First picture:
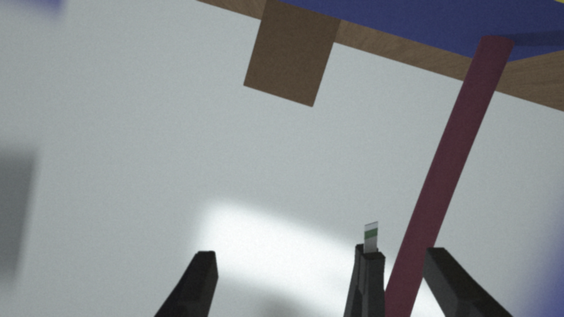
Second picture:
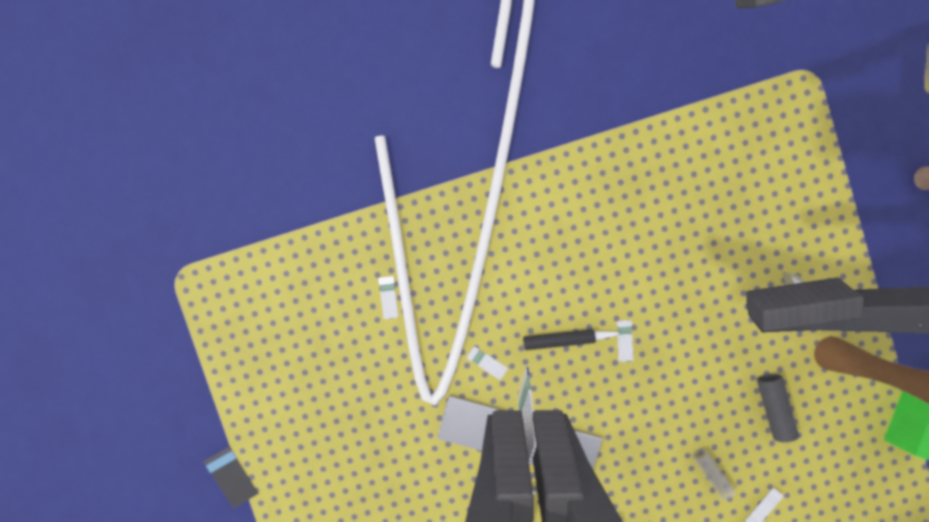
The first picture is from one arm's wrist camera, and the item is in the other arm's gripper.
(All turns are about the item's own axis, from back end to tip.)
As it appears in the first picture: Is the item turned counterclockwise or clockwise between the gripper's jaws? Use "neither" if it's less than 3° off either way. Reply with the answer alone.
counterclockwise
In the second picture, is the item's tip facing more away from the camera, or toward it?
away
